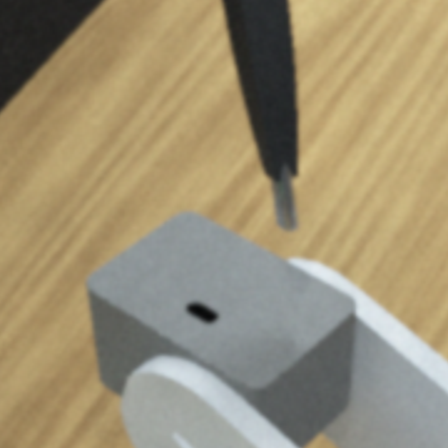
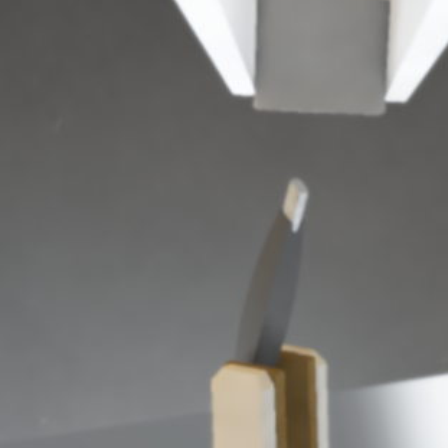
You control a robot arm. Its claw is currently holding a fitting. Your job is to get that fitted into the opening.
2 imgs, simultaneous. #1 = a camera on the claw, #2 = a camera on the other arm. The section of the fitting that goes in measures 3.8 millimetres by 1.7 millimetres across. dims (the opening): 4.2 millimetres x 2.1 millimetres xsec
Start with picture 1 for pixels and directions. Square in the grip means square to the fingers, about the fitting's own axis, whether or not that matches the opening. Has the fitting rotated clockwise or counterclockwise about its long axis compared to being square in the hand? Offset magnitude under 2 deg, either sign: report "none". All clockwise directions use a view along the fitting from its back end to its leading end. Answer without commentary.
Counterclockwise

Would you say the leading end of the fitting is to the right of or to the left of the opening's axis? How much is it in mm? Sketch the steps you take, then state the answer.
Leading end at [288, 226], opening at [202, 312]
Gap along the axis ≈ 11.9 mm
Pushed straight in, it lands at [287, 310]
Its miss has a component of 85.0 px right
Scale that way ≈ 9.02 px/mm
Offset = 85.0 / 9.02 = 9.4 mm
Answer: Right, 9.4 mm

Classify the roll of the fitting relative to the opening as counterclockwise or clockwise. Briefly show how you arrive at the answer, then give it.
Across its leading end, its midline runs from [280, 228] to [296, 224]
Matched to the opening, that would run from [283, 228] to [293, 223]
So it's rolled about 29° clockwise
Answer: Clockwise

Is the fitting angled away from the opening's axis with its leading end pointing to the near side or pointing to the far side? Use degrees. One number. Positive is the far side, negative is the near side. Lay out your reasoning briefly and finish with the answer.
If it were straight, the fitting would be seen about 51° from end-on
It's seen about 72° from end-on
Its back end leans 72 - 51 = 21° to the far side, so its leading end points to the near side
Answer: -21

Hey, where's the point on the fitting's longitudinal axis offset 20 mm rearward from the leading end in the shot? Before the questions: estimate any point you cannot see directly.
[260, 37]

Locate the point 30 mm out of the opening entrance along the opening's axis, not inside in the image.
[189, 80]

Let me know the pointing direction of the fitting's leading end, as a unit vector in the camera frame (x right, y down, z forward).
[0.17, 0.92, 0.37]

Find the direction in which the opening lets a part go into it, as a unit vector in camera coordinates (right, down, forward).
[0.06, 0.72, 0.69]

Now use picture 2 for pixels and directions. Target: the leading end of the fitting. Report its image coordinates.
[299, 185]

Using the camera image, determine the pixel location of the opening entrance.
[344, 101]

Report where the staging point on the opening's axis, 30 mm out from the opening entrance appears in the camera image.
[336, 287]

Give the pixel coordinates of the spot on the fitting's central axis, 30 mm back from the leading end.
[260, 336]

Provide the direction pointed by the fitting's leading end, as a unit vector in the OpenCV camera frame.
[0.27, -0.85, -0.46]

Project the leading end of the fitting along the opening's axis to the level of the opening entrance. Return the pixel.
[302, 105]

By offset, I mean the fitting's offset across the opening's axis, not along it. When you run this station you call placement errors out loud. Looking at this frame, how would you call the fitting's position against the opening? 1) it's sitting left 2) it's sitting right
1

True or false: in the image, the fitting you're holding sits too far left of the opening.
True

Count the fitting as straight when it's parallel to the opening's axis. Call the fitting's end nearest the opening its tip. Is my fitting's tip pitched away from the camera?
No.

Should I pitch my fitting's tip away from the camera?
Yes.
